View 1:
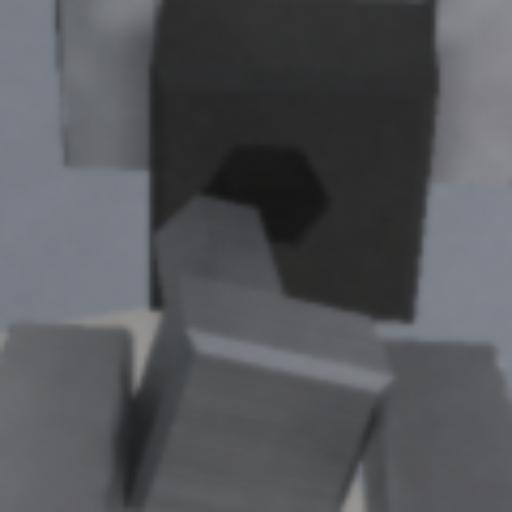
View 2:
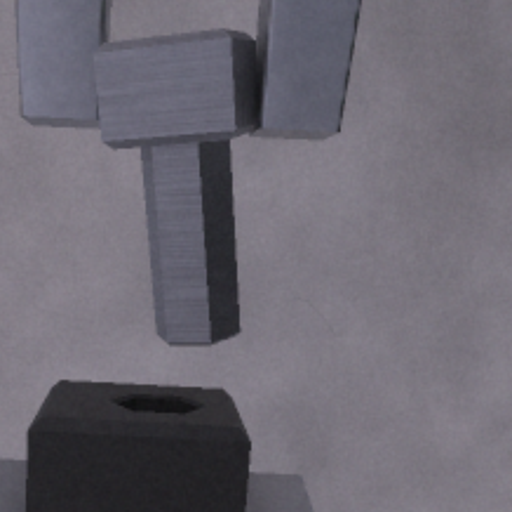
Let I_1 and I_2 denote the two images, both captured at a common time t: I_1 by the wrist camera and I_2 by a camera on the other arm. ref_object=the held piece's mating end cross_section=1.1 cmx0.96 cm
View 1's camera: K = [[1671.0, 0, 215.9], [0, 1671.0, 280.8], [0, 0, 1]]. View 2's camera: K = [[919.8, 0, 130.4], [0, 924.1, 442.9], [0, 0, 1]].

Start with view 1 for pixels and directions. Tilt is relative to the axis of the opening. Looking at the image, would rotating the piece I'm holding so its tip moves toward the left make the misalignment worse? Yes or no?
Yes
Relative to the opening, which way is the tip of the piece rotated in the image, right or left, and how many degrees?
Left, 8 degrees
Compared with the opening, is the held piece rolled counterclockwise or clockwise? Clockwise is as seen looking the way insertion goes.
Clockwise
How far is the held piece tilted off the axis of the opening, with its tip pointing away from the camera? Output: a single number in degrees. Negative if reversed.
+7
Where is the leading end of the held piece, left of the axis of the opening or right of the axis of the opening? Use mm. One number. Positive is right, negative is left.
-5
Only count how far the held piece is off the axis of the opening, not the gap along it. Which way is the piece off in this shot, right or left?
It's off to the left.
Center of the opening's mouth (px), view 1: (264, 198)
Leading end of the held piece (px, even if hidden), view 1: (211, 247)
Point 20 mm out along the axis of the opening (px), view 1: (260, 315)
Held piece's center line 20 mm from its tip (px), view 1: (236, 352)
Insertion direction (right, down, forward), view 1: [0.04, -0.53, 0.85]
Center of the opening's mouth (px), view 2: (158, 403)
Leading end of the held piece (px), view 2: (198, 336)
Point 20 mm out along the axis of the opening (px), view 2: (167, 246)
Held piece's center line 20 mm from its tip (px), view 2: (186, 174)
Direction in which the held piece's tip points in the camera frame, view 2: [0.09, 0.93, 0.35]
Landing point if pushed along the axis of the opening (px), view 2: (193, 404)
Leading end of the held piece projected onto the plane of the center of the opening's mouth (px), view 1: (215, 198)
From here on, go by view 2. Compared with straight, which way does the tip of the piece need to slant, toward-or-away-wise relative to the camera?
Toward the camera
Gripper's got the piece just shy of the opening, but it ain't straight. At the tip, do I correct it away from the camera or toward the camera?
Toward
